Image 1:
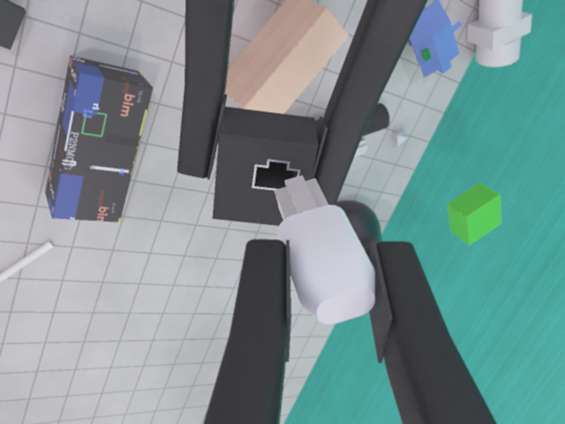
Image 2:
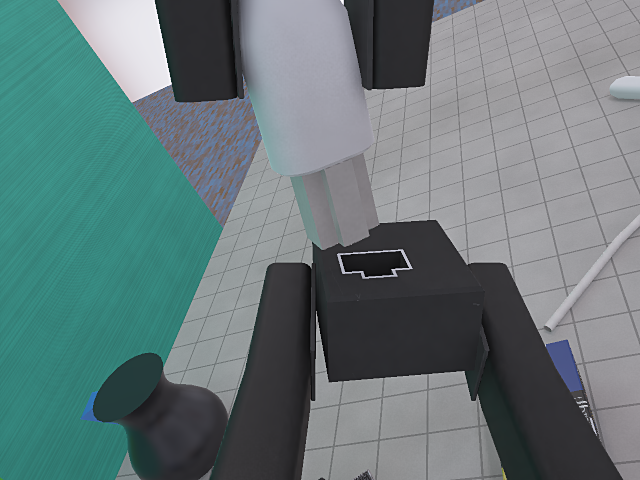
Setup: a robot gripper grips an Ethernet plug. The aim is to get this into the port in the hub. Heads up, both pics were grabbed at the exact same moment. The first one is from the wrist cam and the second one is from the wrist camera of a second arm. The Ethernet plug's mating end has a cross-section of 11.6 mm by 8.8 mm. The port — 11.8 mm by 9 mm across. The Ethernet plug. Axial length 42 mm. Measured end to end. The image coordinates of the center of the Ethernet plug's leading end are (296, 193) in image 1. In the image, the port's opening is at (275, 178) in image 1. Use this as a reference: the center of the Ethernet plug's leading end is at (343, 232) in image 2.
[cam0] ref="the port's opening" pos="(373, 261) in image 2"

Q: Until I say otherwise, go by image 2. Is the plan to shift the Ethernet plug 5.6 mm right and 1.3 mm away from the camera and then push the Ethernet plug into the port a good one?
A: Not yet. Tilt the Ethernet plug's back end 12.5° right and 2.2° away from the camera, pivoting on its tip. Twist it 19.0° clockwise, as seen from its back end. Then make that move, and guide it straight in.
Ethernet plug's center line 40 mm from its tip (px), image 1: (342, 298)
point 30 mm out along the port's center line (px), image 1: (275, 246)
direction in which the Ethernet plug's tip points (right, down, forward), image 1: [-0.23, -0.60, 0.77]
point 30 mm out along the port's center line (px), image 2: (377, 101)
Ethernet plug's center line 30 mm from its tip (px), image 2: (301, 68)
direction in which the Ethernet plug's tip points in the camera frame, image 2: [0.24, 0.86, 0.45]
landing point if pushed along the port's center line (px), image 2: (343, 264)
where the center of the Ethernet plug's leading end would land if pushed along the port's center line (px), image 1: (295, 180)
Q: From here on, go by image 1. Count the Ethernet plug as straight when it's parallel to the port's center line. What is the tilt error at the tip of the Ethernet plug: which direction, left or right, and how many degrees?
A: Left, 12.6°
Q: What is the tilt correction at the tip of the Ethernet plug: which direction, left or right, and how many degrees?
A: Right, 12.6°
